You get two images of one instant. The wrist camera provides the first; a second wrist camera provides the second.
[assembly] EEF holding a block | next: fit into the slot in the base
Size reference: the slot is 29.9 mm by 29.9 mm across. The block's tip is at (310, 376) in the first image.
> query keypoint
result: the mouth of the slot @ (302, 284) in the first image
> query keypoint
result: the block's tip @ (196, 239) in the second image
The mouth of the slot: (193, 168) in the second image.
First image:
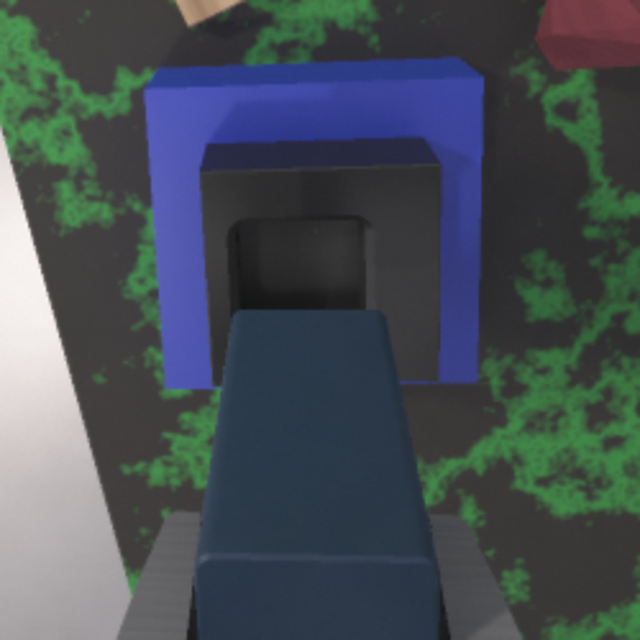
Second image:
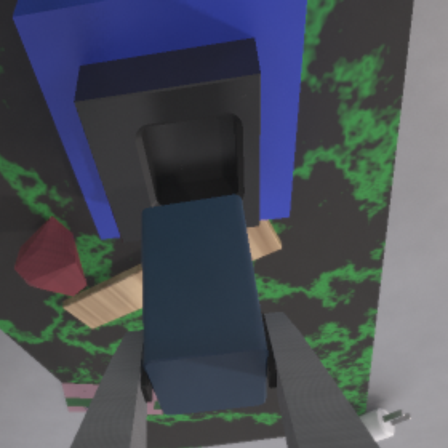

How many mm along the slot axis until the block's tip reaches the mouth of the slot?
32.9 mm

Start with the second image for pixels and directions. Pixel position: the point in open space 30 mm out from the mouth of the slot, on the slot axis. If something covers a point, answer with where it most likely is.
(195, 233)

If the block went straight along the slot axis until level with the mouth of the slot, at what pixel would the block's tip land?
(193, 168)

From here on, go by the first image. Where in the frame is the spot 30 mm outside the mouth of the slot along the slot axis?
(309, 365)

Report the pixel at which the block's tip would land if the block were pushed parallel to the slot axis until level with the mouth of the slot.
(301, 285)

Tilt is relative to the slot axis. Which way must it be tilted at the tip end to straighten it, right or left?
left

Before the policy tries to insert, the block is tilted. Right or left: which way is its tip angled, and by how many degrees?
Right, 2 degrees

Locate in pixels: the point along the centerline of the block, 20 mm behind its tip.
(312, 458)

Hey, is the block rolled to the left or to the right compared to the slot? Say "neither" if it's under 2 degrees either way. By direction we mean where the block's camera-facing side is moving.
neither

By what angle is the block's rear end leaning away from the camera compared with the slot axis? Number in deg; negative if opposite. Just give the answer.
1

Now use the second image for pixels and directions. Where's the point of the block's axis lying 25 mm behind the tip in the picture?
(202, 304)

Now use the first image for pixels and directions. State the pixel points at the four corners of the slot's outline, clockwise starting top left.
(234, 226), (366, 222), (367, 341), (240, 344)
